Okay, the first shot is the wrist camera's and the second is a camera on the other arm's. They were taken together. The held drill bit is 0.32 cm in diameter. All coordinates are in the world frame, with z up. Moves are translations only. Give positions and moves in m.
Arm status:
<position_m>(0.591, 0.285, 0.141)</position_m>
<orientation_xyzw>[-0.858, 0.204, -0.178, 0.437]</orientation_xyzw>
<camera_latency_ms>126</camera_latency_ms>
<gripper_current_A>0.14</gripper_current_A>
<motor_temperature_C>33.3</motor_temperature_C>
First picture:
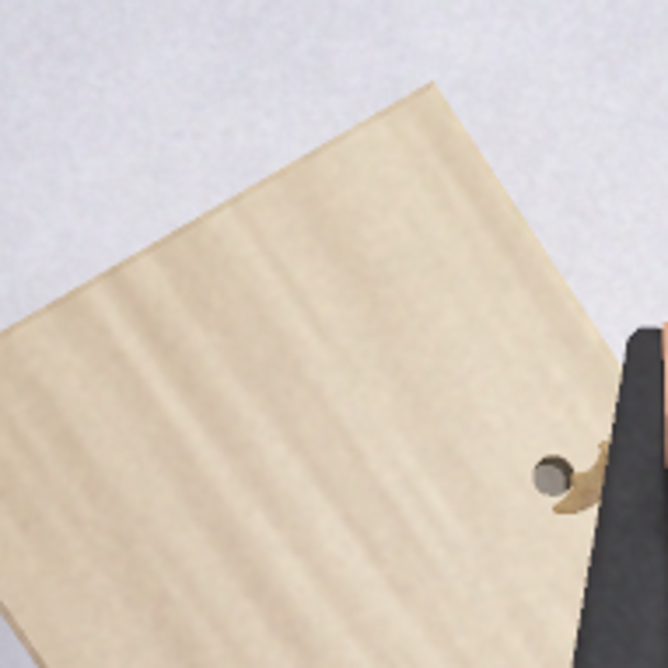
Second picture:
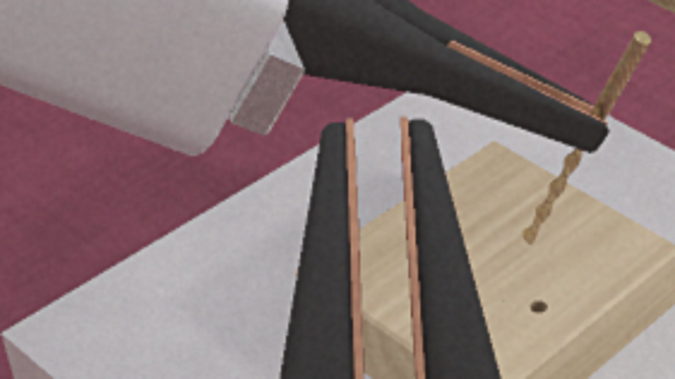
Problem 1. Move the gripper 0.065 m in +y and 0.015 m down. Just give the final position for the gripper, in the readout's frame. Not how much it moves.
(0.591, 0.350, 0.126)

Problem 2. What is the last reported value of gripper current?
0.14 A
